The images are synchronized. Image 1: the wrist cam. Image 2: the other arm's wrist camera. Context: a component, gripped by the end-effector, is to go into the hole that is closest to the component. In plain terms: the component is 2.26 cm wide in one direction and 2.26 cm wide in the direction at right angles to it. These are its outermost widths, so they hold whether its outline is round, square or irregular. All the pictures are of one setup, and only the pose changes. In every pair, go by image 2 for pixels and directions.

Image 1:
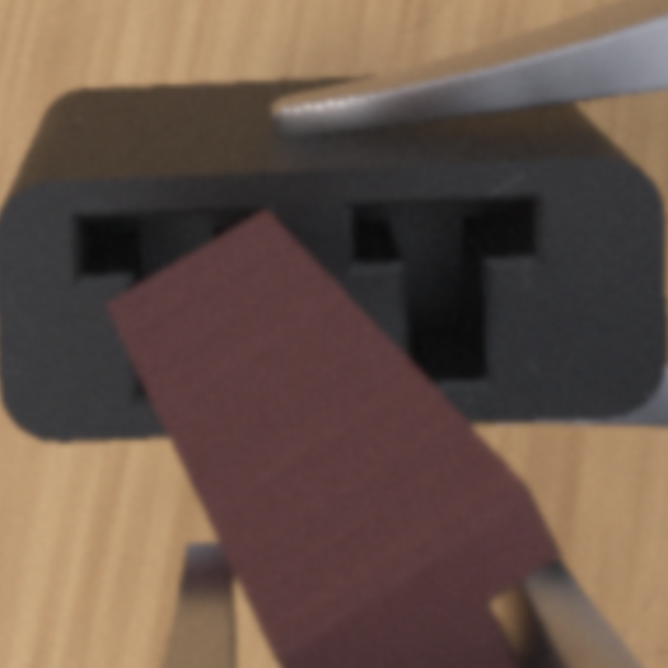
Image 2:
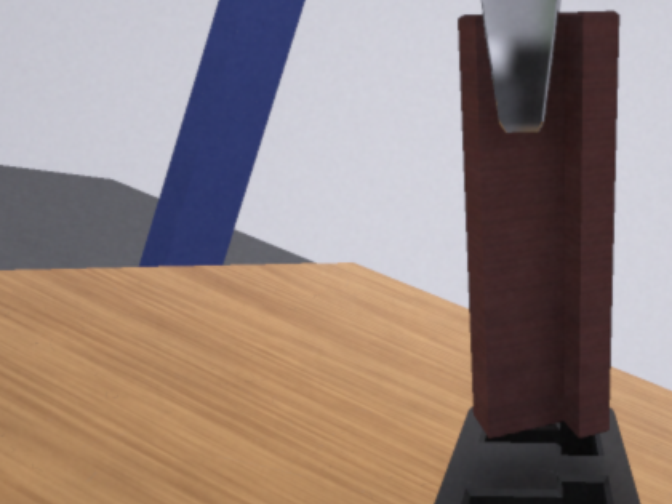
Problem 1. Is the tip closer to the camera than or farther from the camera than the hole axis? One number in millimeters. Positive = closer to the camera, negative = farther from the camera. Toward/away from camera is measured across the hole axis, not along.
6.4

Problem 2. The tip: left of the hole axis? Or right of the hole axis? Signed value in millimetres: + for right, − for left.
-1.5

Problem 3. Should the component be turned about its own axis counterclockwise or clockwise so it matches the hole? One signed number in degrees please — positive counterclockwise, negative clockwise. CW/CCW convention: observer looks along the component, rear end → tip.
-25

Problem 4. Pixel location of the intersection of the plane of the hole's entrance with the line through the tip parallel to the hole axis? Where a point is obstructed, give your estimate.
(533, 443)

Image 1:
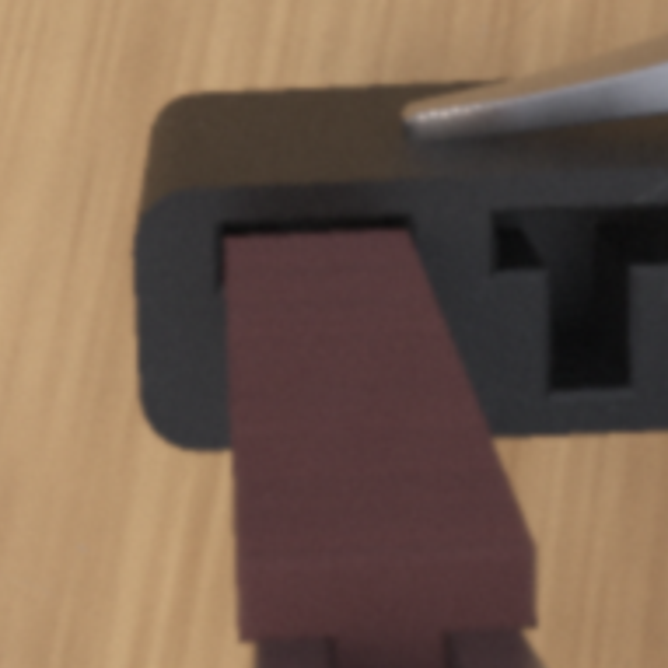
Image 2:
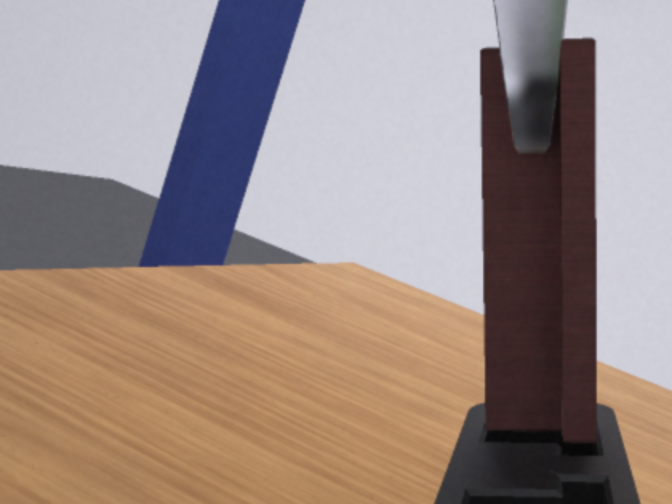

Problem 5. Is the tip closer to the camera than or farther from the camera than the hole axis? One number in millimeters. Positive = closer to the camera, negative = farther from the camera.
0.0

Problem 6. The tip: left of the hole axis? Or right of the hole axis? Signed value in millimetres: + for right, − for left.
0.0

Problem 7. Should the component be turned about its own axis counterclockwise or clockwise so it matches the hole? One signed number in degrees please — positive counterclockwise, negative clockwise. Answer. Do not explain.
0

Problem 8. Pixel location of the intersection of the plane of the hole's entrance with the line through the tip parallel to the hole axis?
(540, 433)

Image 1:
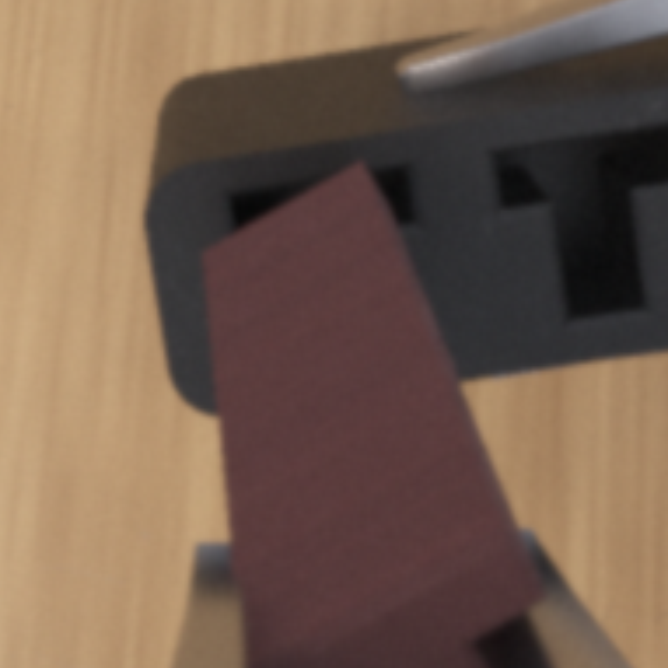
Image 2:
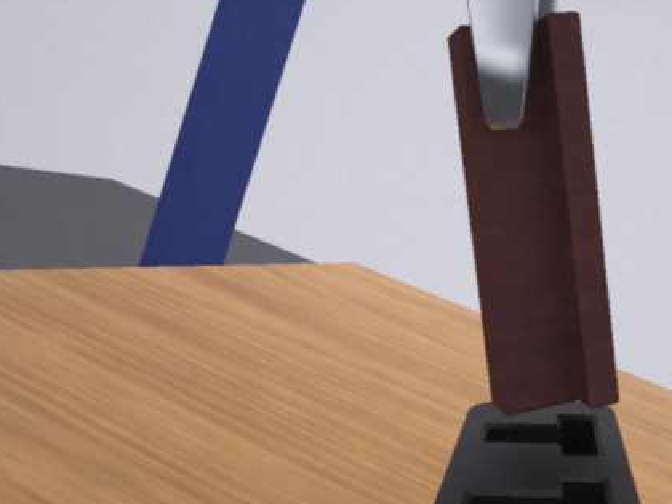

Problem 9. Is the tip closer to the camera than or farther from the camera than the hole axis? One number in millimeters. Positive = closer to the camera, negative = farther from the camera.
-1.0

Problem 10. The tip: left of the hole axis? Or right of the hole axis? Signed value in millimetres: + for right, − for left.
1.8

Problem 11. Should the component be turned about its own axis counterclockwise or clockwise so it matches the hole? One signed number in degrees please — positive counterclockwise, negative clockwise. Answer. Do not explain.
-21

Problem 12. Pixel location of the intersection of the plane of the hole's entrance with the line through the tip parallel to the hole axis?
(548, 431)
